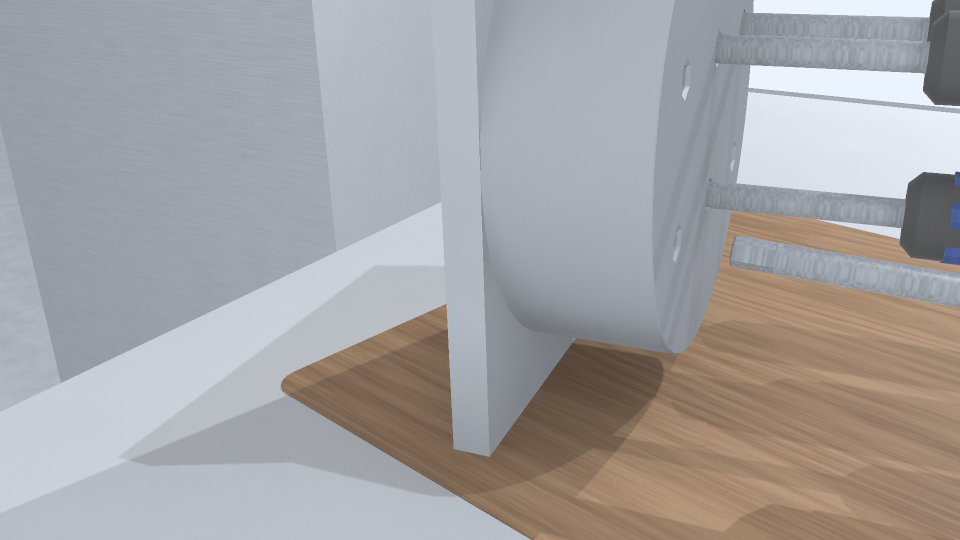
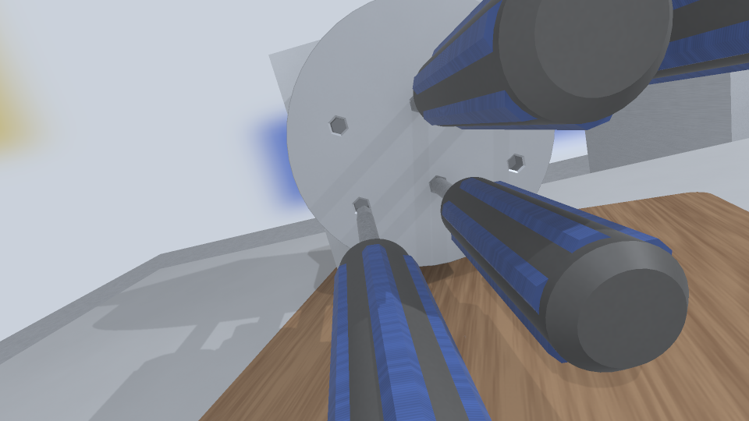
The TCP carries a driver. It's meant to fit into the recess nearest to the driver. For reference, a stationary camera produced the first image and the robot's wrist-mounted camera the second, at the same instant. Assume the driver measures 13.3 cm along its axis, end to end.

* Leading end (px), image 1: [731, 250]
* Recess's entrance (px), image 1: [677, 243]
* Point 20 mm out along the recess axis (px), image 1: [763, 253]
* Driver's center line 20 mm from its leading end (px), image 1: [821, 266]
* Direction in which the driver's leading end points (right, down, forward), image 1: [-0.93, -0.18, 0.33]
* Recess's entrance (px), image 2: [361, 206]
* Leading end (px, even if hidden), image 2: [364, 212]
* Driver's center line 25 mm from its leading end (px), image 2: [367, 231]
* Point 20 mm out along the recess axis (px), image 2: [362, 216]
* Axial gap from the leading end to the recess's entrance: 13 mm
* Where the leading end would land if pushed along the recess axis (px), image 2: [363, 206]
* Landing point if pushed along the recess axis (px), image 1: [677, 244]

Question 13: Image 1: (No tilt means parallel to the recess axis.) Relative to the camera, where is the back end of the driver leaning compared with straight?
Away from the camera

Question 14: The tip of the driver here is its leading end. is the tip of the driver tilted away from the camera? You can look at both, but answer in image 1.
no

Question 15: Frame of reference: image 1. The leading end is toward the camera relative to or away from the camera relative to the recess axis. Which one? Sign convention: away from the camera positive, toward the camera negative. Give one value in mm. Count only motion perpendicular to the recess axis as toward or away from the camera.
1

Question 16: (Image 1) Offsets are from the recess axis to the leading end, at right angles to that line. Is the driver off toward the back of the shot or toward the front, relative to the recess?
Toward the back

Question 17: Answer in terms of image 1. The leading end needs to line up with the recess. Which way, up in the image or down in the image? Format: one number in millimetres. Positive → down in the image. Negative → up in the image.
0

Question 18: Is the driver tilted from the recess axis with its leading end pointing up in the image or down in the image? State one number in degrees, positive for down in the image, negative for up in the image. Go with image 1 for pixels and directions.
-3

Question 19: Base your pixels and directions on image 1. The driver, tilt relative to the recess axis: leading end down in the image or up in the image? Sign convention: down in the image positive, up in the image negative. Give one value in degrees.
-3

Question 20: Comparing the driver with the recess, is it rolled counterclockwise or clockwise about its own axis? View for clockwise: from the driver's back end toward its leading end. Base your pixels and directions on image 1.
Clockwise

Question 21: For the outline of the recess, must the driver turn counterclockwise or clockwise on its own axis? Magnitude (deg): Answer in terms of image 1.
15° counterclockwise
